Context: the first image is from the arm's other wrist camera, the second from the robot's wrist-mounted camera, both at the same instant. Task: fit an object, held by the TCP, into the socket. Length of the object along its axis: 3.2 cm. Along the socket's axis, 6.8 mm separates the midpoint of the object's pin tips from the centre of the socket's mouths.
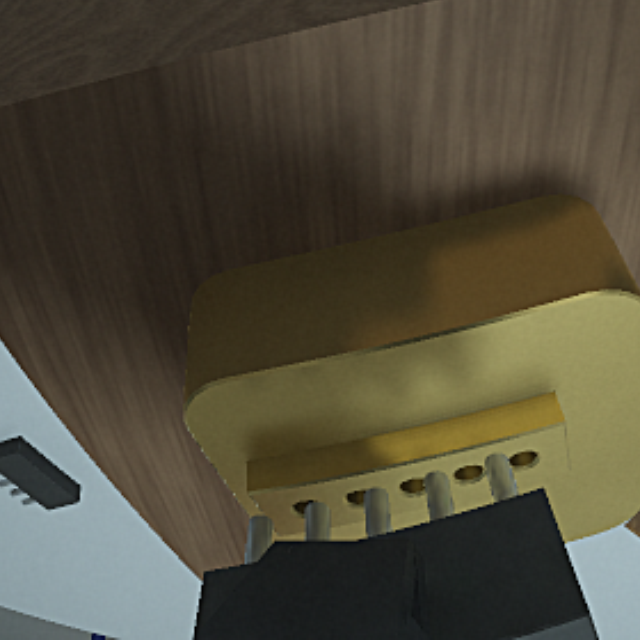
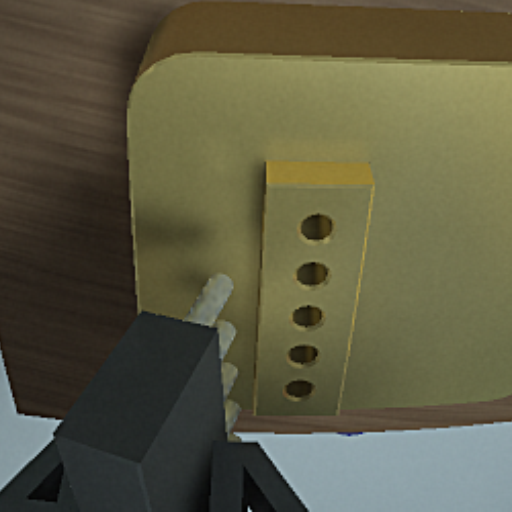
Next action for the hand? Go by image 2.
Tilt the object's back end 19 degrees to the right, pivoting on its leading end. Turn it 4 degrees clockwise, as seen from its back end. Shift the object 11 mm to the right and 3 mm nearer to the camera. Then push it straight in.
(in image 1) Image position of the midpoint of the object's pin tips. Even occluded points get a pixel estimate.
(376, 496)
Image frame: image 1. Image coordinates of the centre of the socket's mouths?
(415, 487)
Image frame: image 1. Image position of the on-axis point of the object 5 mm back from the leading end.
(378, 521)
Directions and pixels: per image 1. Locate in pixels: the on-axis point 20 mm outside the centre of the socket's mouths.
(440, 610)
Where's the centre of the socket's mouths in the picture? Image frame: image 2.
(307, 318)
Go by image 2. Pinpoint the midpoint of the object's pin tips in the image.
(227, 370)
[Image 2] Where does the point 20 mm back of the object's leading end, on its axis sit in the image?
(170, 479)
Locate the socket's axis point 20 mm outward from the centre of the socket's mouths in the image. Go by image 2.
(317, 427)
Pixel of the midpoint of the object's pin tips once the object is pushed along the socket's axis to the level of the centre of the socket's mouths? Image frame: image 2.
(228, 336)
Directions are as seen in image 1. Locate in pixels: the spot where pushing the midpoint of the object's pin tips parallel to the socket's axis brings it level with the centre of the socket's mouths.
(369, 454)
